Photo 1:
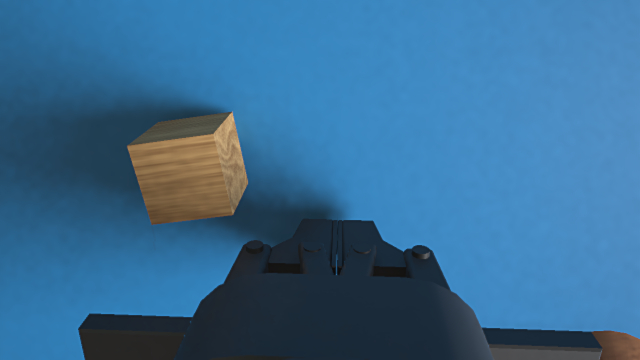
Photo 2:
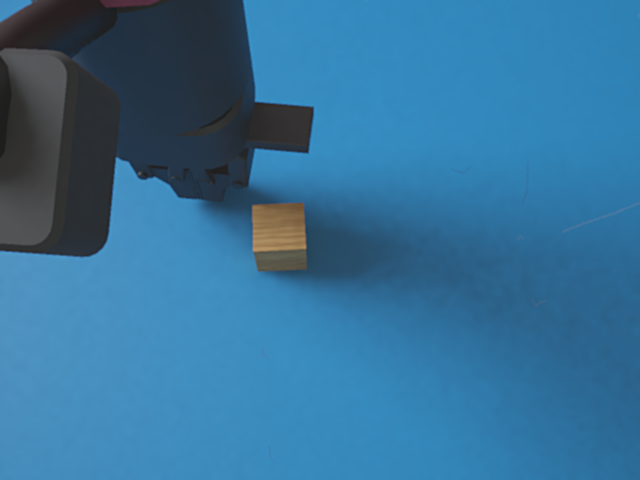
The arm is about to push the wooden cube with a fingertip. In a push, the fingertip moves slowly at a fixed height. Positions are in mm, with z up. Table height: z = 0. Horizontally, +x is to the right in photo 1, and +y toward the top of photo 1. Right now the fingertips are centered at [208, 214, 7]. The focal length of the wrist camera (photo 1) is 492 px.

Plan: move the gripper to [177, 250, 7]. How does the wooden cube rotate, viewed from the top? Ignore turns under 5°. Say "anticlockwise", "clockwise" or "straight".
anticlockwise

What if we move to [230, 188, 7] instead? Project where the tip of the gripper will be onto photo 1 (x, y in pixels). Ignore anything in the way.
[403, 319]

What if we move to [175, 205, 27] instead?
[218, 308]
